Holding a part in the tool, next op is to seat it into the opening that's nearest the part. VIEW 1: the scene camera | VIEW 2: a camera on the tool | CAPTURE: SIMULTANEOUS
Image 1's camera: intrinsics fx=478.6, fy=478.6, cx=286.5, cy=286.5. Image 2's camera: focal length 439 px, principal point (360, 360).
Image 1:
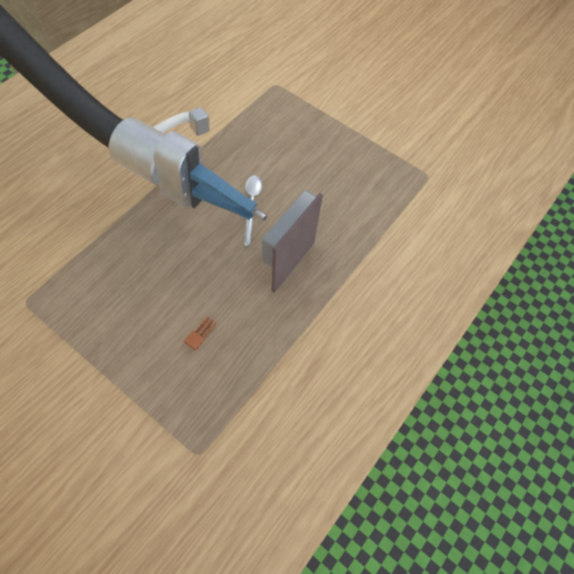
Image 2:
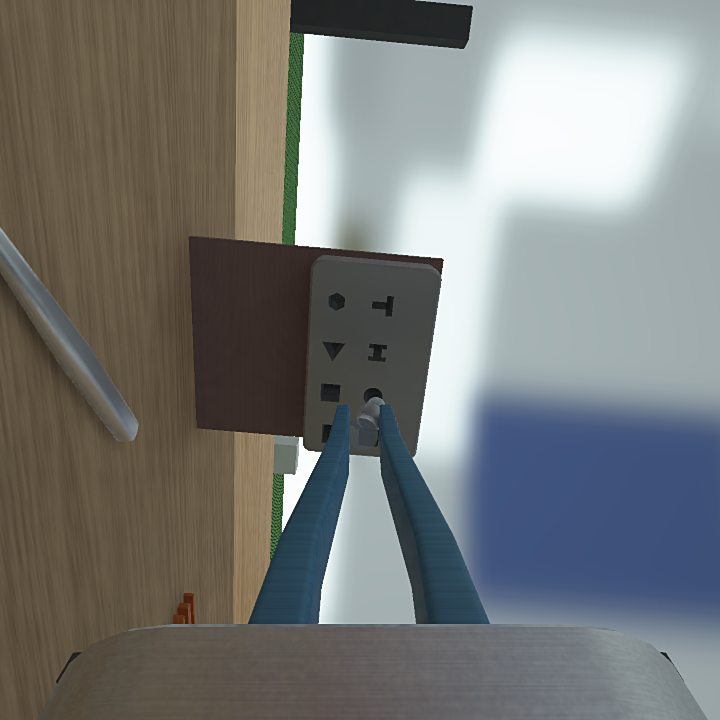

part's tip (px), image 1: (264, 218)
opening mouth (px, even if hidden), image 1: (277, 231)
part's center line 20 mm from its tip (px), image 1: (254, 211)
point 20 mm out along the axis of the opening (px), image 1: (265, 223)
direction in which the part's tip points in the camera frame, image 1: [0.71, 0.55, -0.43]
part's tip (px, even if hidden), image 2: (376, 406)
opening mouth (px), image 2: (372, 396)
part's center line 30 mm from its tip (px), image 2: (365, 427)
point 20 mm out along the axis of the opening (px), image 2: (373, 414)
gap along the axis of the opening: 25 mm
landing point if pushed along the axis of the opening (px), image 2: (375, 384)
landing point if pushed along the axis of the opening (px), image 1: (280, 227)
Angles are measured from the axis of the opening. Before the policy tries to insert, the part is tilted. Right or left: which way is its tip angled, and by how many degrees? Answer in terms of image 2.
Right, 9 degrees
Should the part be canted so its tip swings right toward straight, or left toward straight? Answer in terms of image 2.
Left
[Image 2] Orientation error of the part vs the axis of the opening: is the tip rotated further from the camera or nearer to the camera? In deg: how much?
further, 10°
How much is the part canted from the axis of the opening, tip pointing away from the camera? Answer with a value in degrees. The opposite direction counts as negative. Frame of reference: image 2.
10
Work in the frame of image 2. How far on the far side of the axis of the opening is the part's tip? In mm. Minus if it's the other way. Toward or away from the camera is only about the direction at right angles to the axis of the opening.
-7
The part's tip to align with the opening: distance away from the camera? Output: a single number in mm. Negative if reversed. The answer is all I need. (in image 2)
7
